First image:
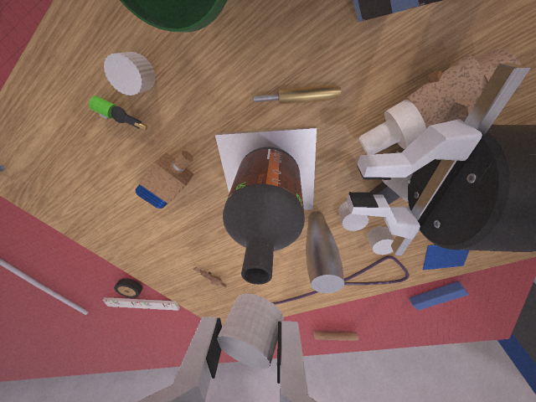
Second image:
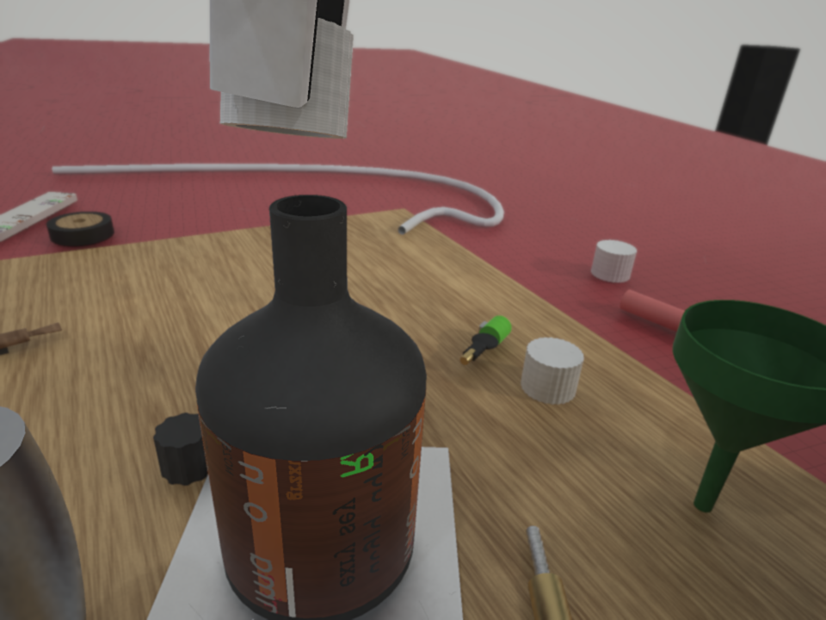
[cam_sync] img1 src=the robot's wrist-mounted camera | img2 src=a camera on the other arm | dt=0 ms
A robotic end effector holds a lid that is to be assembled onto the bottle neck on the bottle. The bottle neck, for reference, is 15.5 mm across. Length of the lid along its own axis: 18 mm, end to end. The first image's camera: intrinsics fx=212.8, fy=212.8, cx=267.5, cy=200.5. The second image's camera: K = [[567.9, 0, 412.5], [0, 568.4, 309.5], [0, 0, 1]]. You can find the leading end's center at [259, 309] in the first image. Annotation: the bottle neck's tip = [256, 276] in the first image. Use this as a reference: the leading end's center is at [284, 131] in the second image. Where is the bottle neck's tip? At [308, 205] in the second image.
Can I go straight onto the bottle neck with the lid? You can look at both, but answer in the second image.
No. Swing the lid's tail end 5.7° left and 14.6° to the near side, pivoting on its leading end. Shift the lid 3.8 mm right and 1.8 mm to the far side. Then push it straight on.
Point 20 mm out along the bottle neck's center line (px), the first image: [251, 318]
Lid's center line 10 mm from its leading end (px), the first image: [250, 332]
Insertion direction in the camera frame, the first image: [0.07, -0.60, 0.80]
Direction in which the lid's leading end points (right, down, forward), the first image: [0.33, -0.55, 0.77]
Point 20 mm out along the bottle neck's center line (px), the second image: [304, 100]
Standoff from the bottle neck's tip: 14.9 mm
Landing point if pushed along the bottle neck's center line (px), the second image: [289, 208]
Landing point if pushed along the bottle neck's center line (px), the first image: [262, 280]
